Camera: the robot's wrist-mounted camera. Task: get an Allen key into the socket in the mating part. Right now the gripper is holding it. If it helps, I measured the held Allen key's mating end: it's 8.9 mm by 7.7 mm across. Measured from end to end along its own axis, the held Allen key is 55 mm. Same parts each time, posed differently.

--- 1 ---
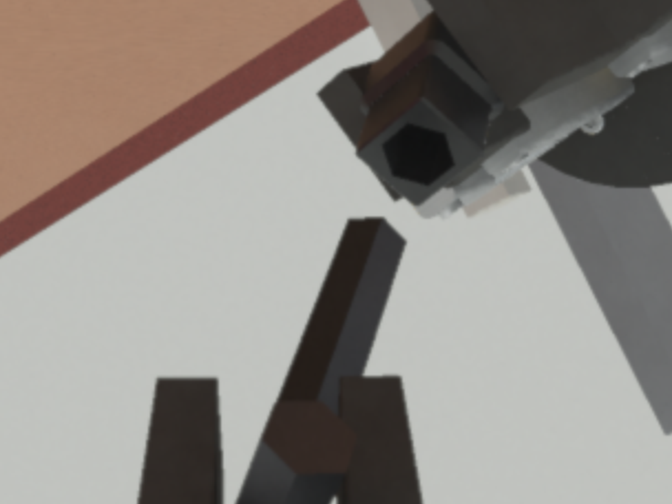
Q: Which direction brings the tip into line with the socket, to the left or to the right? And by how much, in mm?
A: 3 mm right
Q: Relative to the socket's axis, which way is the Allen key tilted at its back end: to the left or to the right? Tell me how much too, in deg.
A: 2.8° left
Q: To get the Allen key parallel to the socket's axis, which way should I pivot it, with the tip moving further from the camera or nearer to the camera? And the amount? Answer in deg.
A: 1.2° further
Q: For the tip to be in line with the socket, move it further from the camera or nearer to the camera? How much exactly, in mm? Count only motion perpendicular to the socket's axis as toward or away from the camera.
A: 5 mm nearer

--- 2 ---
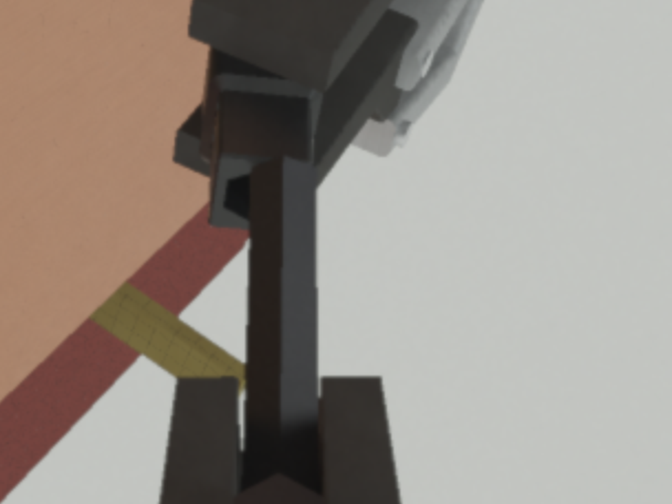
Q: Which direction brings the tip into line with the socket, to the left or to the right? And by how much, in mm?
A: 3 mm left
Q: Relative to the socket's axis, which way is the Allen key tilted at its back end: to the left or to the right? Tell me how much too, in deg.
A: 0.9° left
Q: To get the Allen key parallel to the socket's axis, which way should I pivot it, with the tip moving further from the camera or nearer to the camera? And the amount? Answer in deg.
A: 7.3° further
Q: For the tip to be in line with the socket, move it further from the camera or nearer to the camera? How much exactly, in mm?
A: 6 mm further

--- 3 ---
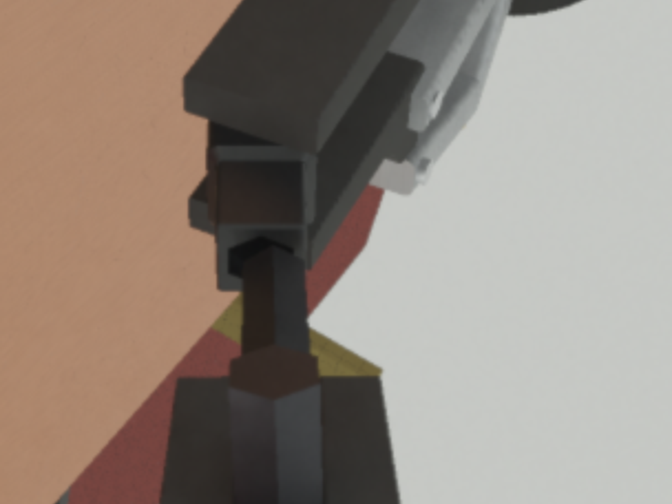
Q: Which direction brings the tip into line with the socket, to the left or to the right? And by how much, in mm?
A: 2 mm left
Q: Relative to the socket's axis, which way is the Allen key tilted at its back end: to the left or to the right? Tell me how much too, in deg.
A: 0.4° right
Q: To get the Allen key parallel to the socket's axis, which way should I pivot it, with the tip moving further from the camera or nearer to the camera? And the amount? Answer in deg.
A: 20.9° nearer
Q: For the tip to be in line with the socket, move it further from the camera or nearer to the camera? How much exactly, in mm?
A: 0 mm

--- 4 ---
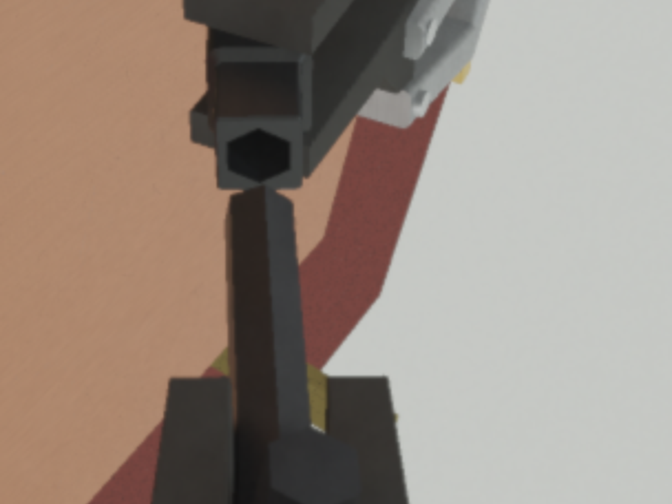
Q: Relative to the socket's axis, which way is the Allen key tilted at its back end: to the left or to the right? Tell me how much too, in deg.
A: 2.4° right
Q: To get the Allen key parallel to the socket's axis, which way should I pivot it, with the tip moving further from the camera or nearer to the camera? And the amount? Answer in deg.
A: 0.6° nearer
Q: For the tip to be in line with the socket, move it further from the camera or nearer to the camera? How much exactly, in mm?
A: 5 mm further

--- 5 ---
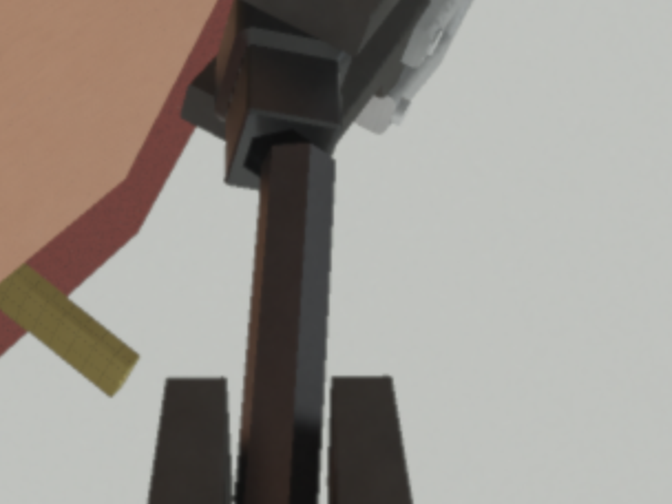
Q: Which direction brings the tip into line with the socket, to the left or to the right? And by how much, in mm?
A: 2 mm left
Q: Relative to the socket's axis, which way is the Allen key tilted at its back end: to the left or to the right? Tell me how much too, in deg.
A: 4.2° left
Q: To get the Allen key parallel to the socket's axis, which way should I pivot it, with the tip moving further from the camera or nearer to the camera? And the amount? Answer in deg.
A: 13.1° further
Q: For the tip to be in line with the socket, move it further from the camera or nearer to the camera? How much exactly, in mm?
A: 2 mm further

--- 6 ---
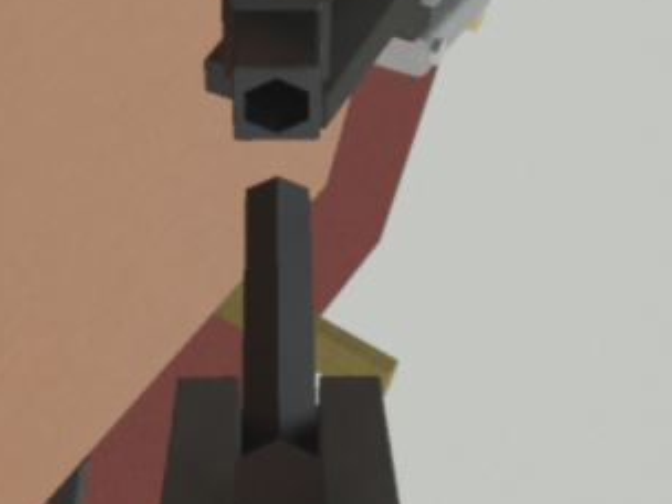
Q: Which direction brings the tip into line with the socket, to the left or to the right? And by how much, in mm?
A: 0 mm
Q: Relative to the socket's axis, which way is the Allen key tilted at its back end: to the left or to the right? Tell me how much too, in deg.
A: 0.0°
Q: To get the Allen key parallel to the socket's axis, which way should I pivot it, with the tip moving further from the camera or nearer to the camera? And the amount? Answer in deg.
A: 0.0°
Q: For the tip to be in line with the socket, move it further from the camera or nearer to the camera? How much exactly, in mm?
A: 0 mm

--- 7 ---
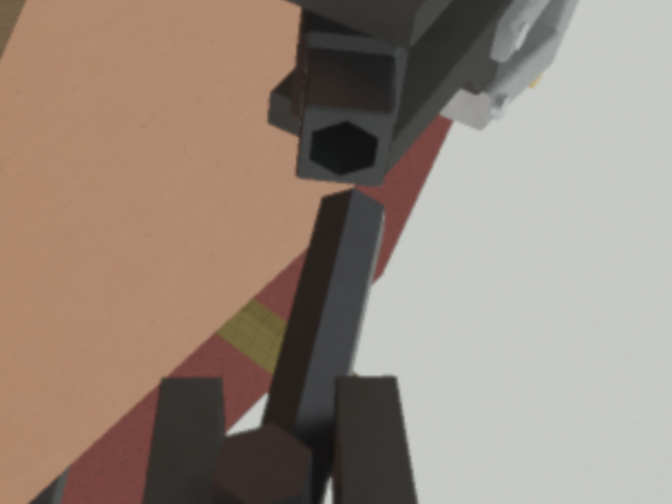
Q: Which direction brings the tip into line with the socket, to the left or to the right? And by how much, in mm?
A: 2 mm left
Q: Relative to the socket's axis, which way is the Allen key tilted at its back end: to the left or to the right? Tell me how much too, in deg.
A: 7.4° left
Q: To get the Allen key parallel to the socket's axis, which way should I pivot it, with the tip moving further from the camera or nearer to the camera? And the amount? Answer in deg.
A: 1.7° nearer
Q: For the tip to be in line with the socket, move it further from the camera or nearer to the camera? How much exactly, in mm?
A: 0 mm
